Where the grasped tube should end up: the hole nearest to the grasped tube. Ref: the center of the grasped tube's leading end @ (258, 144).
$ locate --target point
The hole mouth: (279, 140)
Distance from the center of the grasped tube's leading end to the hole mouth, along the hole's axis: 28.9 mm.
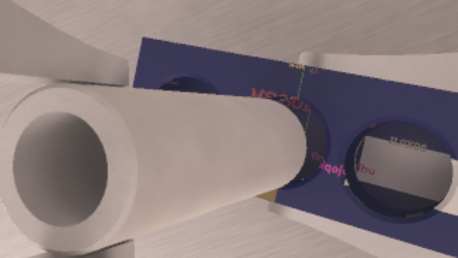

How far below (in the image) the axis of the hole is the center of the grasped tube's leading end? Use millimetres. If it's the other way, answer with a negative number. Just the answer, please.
0.7
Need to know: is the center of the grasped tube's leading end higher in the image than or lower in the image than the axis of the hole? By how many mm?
lower, 0.7 mm
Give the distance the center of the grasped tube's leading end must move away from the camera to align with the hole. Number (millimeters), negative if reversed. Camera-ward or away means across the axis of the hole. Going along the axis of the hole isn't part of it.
0.0
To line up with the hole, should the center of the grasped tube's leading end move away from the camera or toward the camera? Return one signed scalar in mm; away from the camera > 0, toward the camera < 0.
0.0
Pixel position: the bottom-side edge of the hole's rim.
(285, 184)
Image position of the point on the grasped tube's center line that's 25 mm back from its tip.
(237, 147)
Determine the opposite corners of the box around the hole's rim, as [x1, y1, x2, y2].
[236, 96, 325, 184]
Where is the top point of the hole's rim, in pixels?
(272, 96)
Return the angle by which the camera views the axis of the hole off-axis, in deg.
16°
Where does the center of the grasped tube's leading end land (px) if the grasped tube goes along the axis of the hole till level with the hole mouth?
(279, 142)
